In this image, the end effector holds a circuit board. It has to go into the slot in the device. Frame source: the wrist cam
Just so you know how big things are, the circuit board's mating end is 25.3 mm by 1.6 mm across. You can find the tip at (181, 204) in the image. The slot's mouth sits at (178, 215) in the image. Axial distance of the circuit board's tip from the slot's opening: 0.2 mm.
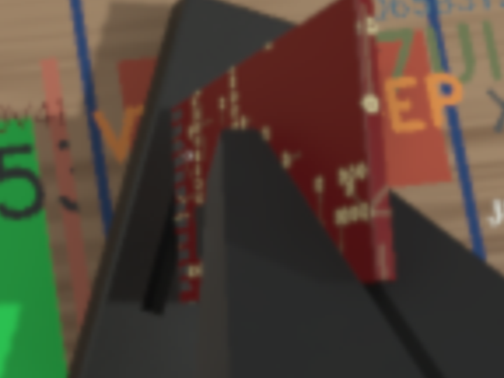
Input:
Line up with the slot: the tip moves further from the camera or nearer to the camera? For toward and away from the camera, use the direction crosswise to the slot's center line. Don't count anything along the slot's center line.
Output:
Nearer
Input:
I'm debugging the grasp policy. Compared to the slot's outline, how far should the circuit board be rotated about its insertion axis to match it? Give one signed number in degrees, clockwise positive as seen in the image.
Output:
18°
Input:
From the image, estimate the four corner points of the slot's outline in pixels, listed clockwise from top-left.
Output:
(194, 115), (215, 122), (162, 317), (140, 310)
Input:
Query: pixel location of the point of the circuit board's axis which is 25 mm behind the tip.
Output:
(256, 176)
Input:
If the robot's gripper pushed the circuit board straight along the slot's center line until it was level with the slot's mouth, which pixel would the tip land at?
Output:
(181, 204)
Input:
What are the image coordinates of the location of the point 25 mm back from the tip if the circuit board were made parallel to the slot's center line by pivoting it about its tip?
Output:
(256, 176)
